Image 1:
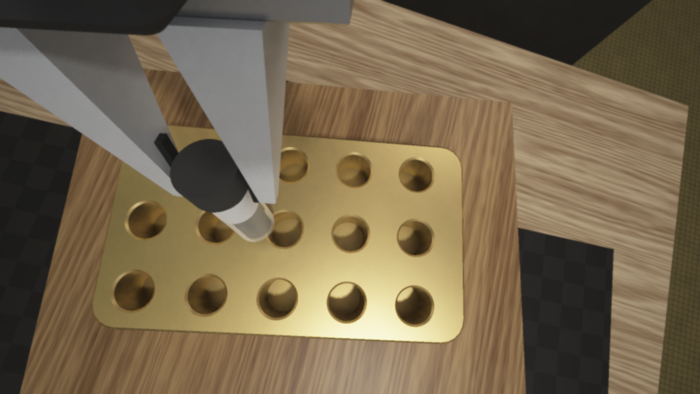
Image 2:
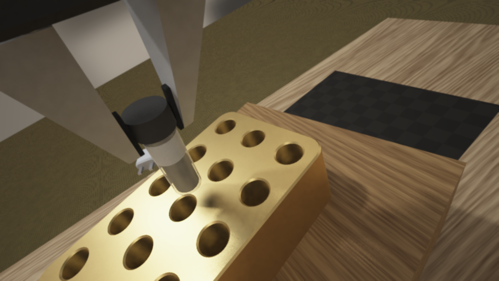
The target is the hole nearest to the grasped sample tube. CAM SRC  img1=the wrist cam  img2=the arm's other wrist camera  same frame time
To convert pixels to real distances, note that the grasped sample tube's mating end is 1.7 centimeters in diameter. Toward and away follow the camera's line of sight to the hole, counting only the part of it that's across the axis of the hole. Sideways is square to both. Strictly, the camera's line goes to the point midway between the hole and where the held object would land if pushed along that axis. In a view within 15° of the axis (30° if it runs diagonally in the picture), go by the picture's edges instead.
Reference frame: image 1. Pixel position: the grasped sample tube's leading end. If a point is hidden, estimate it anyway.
(256, 224)
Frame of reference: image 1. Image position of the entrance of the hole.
(284, 229)
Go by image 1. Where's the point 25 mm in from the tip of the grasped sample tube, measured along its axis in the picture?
(238, 205)
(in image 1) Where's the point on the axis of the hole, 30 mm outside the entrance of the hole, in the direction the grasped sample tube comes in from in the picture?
(275, 221)
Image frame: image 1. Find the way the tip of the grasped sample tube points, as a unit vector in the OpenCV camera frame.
[0.01, 0.37, 0.93]
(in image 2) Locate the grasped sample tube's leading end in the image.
(188, 184)
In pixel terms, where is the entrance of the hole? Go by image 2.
(182, 207)
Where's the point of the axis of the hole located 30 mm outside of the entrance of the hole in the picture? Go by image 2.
(153, 178)
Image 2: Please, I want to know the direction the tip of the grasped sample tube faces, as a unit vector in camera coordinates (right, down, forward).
[0.16, 0.70, 0.70]
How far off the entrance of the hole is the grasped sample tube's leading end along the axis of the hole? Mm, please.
11 mm
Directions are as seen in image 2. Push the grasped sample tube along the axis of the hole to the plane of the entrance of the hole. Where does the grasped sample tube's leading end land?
(196, 193)
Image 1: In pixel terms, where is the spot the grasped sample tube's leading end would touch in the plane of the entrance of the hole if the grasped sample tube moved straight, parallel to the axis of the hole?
(260, 227)
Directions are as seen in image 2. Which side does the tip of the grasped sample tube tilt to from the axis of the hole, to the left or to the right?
Left
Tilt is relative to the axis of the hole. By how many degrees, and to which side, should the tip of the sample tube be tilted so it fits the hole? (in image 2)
6.0° to the right
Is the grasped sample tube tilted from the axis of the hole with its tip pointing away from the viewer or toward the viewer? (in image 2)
Away
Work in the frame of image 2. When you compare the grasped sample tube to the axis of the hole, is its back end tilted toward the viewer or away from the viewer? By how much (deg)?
9.6° toward
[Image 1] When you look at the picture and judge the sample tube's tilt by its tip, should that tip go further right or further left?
The tip should go further left.
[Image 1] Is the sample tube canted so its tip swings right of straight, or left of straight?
Right
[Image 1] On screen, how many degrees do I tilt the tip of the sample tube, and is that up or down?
10.1°, up
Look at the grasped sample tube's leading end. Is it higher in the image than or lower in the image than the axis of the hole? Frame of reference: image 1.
Higher
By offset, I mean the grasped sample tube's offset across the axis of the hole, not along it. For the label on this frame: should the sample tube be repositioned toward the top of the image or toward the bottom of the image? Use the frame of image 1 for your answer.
Bottom
